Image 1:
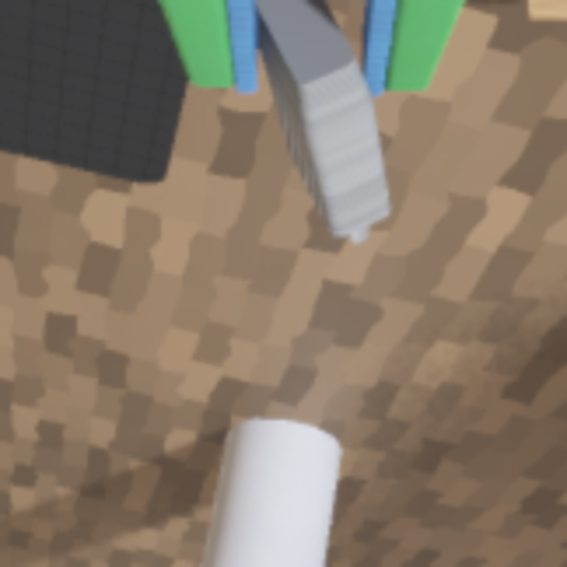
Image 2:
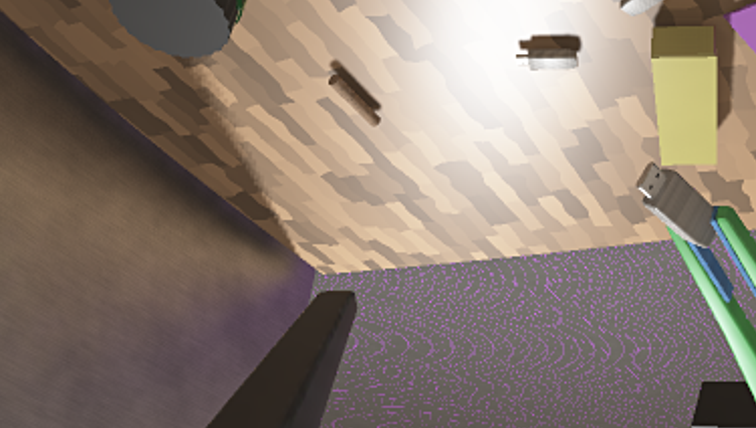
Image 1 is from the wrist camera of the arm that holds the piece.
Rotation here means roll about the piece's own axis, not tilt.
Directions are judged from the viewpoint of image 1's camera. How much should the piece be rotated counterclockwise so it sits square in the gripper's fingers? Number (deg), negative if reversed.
-25

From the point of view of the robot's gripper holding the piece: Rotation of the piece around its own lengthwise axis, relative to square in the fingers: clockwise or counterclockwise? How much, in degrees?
25° counterclockwise

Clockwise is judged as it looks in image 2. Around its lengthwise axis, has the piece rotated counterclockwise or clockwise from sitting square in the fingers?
clockwise

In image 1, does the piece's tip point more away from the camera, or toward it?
away

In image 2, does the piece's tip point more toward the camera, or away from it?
toward
